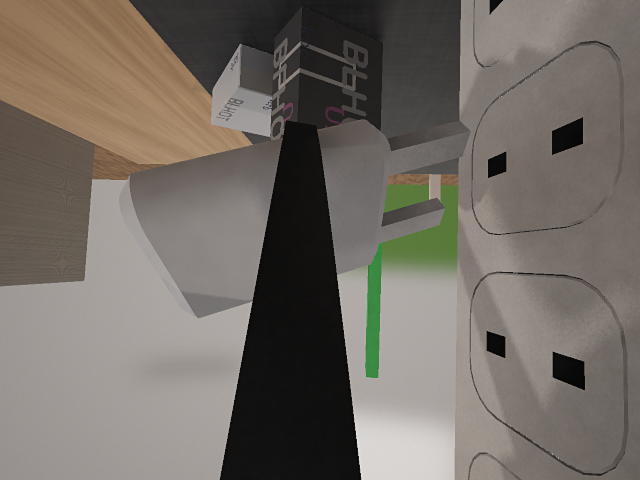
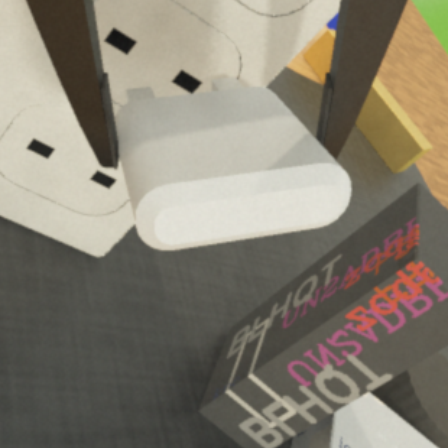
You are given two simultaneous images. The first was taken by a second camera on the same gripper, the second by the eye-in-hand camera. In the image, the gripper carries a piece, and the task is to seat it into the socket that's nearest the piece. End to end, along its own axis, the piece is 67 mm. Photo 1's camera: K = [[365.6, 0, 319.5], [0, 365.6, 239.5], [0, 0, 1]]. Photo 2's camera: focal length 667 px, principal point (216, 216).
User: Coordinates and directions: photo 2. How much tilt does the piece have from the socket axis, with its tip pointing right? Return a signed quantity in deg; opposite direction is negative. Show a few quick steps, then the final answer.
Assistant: Tip at (181, 90)
50 mm back along its center line: (227, 173)
If it were straight, that would be at (183, 232)
The difference has a component of 40.9 px right
At about 5.03 px/mm, that's 40.9 / 5.03 = 8.1 mm
Its back end leans asin(8.1 / 50) = 9° that way, so its tip points left
So: -9
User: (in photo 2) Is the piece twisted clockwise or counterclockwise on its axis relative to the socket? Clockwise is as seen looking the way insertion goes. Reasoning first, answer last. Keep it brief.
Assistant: Across its tip, its midline runs from (126, 96) to (235, 83)
Matched to the socket, that would run from (134, 61) to (225, 116)
So it's rolled about 38° counterclockwise
So: Counterclockwise
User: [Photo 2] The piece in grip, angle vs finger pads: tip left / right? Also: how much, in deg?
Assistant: 13° left
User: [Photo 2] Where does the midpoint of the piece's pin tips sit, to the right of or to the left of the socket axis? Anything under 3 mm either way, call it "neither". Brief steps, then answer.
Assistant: Tip at (181, 90), socket at (154, 62)
Gap along the axis ≈ 16.4 mm
Pushed straight in, it lands at (181, 55)
Its miss has a component of 26.2 px right
Scale that way ≈ 3.65 px/mm
Offset = 26.2 / 3.65 = 7.2 mm
So: Right
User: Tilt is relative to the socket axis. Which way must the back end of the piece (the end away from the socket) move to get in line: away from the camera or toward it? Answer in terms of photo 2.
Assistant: Away from the camera
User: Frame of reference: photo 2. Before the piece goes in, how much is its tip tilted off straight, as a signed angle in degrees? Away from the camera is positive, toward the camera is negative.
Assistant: +16°
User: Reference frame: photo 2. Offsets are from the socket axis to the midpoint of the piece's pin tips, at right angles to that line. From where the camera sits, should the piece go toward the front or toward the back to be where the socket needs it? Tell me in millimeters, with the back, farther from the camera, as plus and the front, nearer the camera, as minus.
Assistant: +2.5 mm
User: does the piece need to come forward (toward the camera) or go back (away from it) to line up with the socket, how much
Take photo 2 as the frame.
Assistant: back, 2.5 mm
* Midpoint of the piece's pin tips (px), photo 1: (450, 178)
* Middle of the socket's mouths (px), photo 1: (527, 152)
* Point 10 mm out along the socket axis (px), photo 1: (487, 149)
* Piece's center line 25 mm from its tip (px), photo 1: (351, 205)
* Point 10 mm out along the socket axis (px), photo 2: (154, 83)
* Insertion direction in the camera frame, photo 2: [-0.05, -0.71, 0.70]
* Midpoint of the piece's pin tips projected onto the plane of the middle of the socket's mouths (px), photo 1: (513, 183)
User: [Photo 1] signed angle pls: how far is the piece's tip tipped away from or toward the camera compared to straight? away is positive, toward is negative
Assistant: +7°
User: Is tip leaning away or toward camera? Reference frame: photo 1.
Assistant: away
